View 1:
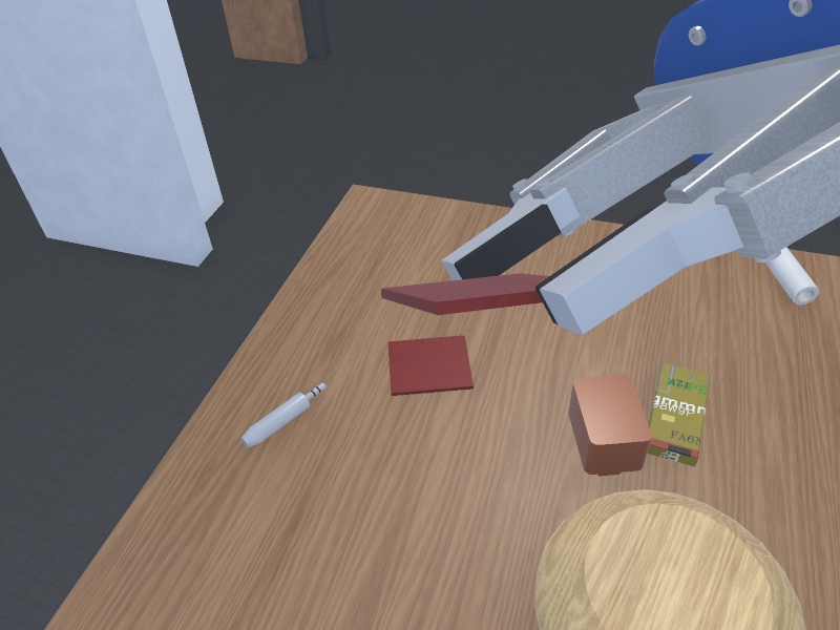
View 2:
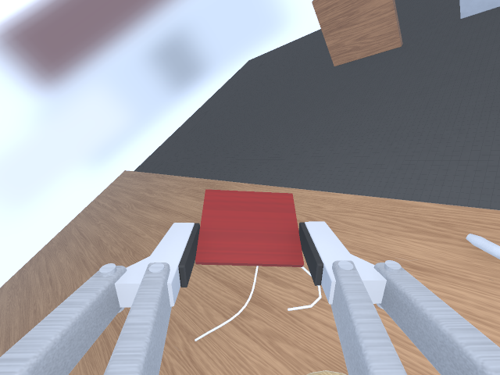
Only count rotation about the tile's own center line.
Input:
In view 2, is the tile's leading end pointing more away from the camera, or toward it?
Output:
away
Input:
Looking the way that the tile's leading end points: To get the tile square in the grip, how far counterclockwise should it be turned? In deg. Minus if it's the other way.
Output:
4.2
